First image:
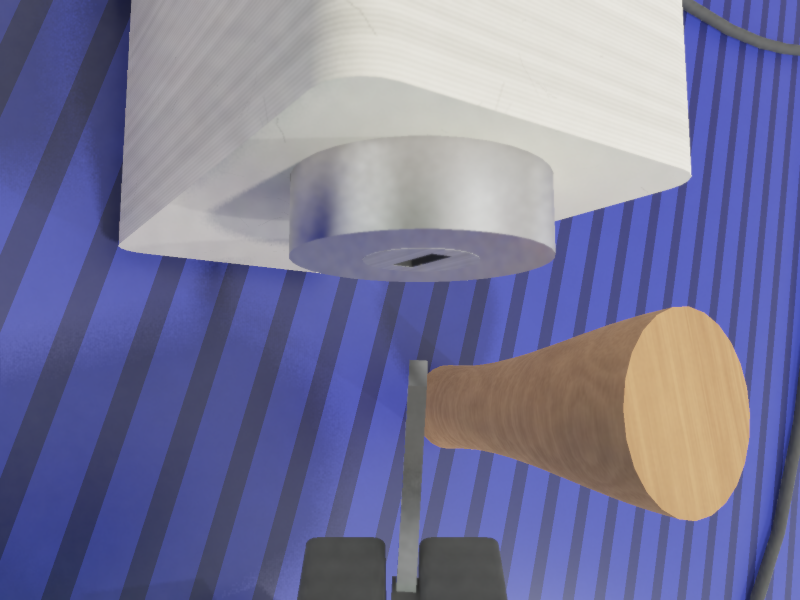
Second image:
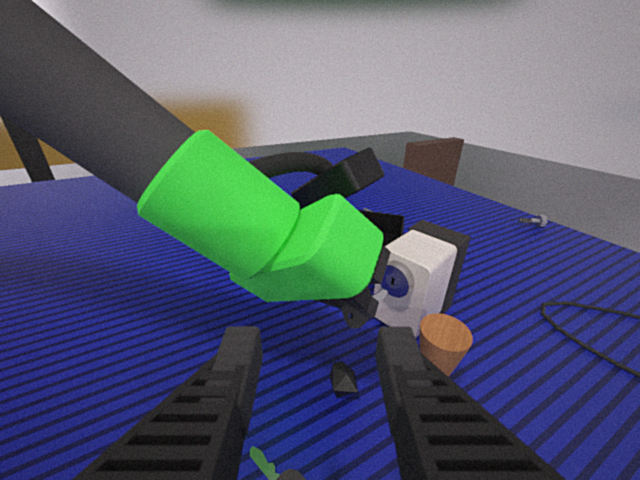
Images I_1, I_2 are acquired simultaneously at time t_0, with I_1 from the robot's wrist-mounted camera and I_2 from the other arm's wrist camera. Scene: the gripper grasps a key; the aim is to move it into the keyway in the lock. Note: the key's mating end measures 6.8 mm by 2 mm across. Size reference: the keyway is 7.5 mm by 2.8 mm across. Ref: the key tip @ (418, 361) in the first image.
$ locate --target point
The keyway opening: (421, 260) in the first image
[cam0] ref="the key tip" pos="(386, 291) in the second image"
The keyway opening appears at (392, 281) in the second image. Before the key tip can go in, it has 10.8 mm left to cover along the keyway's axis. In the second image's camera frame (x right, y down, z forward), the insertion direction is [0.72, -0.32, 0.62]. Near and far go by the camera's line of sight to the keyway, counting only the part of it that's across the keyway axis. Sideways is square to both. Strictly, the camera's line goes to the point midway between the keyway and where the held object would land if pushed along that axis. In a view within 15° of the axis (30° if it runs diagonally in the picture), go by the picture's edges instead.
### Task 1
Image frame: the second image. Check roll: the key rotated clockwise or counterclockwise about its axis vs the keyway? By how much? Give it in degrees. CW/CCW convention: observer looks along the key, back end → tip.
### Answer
Counterclockwise, 34°
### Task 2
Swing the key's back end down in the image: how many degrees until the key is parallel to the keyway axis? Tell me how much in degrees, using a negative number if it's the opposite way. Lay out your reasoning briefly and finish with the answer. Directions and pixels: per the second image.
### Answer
Tip at (386, 291)
30 mm back along its center line: (360, 309)
If it were straight, that would be at (362, 310)
The difference has a component of 2.7 px up in the image
At about 1.46 px/mm, that's 2.7 / 1.46 = 1.8 mm
Its back end leans asin(1.8 / 30) = 3° that way, so its tip points down in the image
Answer: 3
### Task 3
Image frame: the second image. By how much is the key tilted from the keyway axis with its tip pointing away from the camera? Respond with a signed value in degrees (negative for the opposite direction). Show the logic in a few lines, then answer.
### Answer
If it were straight, the key would be seen about 47° from end-on
It's seen about 49° from end-on
Its back end leans 49 - 47 = 2° away from the camera, so its tip points toward the camera
Answer: -2
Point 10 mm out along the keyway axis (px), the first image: (421, 351)
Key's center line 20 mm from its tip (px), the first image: (407, 545)
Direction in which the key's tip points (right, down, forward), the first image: [0.06, -0.98, 0.16]
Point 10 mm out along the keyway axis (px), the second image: (385, 286)
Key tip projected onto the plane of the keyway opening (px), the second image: (394, 285)
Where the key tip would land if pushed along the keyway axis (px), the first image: (418, 266)
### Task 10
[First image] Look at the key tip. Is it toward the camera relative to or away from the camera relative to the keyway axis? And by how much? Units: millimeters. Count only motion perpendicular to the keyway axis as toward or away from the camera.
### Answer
Away, 3.7 mm
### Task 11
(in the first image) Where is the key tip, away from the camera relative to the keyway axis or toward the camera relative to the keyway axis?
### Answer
Away
